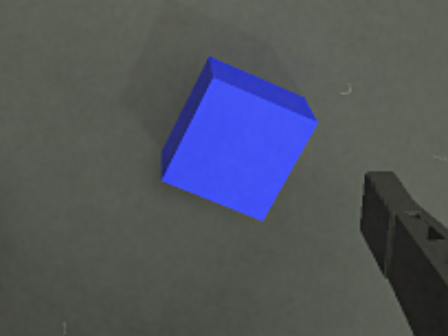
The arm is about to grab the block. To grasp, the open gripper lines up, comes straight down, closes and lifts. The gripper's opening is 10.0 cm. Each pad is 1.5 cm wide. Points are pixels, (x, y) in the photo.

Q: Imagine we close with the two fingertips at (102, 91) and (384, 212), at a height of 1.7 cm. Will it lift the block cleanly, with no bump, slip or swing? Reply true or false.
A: true
